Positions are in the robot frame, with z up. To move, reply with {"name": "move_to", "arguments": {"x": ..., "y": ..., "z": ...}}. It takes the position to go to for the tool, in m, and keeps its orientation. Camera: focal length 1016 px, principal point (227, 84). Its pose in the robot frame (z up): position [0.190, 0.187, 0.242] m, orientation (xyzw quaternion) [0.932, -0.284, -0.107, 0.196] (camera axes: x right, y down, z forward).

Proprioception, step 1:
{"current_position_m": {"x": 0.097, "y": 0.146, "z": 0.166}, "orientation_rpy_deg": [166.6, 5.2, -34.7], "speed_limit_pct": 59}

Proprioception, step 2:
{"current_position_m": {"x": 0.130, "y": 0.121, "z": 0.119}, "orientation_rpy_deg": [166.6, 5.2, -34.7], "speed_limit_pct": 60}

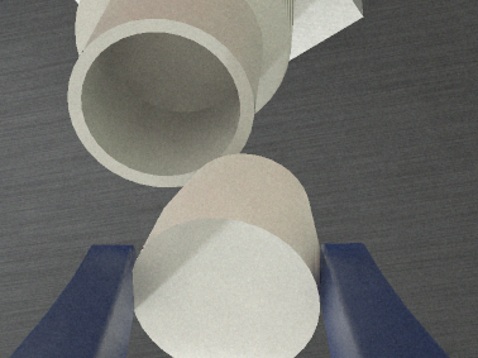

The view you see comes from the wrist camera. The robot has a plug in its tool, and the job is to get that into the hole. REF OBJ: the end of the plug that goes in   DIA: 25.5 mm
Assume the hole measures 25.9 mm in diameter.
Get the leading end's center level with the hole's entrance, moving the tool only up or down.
{"name": "move_to", "arguments": {"x": 0.130, "y": 0.121, "z": 0.113}}
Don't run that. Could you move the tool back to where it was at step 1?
{"name": "move_to", "arguments": {"x": 0.097, "y": 0.146, "z": 0.166}}
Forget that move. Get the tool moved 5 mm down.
{"name": "move_to", "arguments": {"x": 0.130, "y": 0.121, "z": 0.114}}
